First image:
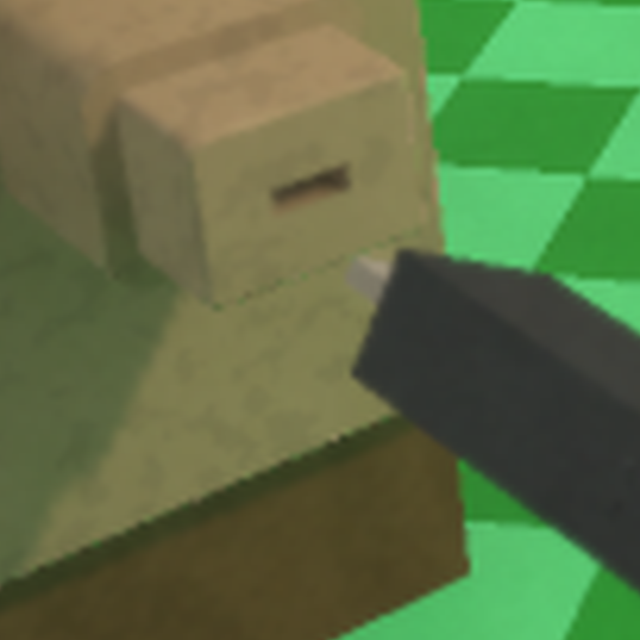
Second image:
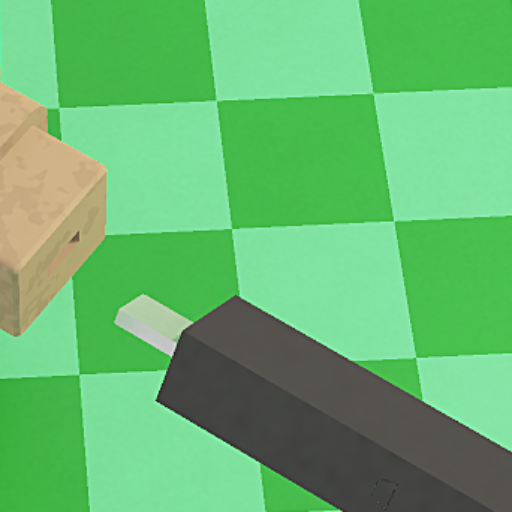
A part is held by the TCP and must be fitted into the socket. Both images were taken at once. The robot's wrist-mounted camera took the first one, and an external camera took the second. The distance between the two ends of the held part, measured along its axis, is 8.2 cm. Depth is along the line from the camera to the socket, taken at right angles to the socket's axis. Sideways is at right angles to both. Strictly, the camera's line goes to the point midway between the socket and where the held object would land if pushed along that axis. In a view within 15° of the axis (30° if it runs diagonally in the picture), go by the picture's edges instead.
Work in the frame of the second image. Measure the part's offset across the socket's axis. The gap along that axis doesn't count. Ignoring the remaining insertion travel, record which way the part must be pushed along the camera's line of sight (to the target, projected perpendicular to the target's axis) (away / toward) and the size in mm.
Toward, 2.2 mm

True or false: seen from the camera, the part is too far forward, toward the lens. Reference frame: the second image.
False

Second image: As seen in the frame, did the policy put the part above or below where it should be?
Below

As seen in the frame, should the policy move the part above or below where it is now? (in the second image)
Above

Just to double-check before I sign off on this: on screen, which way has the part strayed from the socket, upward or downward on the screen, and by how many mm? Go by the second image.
Downward, 1.3 mm
